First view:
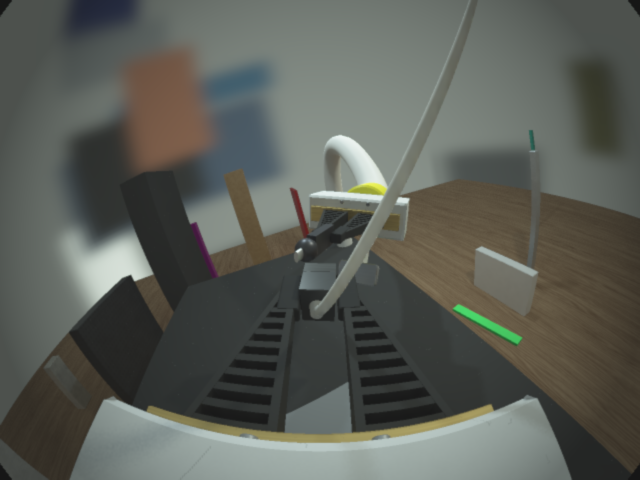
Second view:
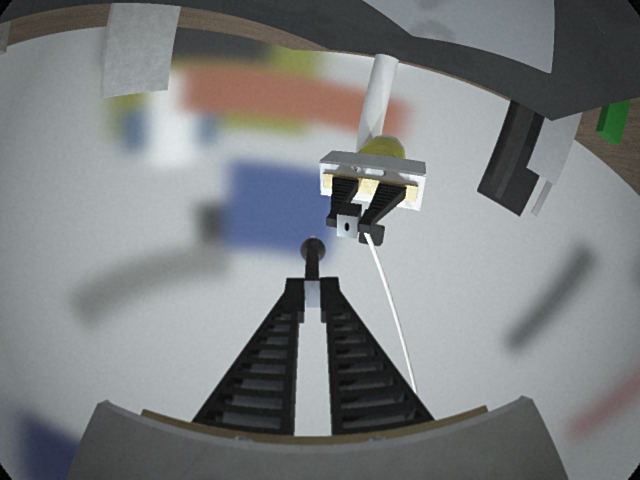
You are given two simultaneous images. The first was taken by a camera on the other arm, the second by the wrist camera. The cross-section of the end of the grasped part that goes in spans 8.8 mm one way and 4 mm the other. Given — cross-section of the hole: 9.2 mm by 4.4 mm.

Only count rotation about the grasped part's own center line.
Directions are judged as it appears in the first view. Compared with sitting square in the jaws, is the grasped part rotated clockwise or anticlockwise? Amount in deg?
0°

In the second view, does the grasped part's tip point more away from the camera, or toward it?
away

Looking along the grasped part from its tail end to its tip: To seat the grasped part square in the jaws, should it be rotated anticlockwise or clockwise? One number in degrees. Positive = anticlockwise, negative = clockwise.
0
